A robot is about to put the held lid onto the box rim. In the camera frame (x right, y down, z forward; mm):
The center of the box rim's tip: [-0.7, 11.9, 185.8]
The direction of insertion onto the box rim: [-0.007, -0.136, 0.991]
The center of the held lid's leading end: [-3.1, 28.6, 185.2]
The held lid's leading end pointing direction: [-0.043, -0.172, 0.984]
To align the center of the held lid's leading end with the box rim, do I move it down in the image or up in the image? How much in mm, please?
Up, 16.5 mm
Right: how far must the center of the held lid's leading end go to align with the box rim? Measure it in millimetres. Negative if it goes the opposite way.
2.4
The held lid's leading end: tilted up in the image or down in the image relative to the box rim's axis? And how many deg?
Up, 2°
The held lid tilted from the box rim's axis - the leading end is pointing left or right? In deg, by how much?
Left, 2°
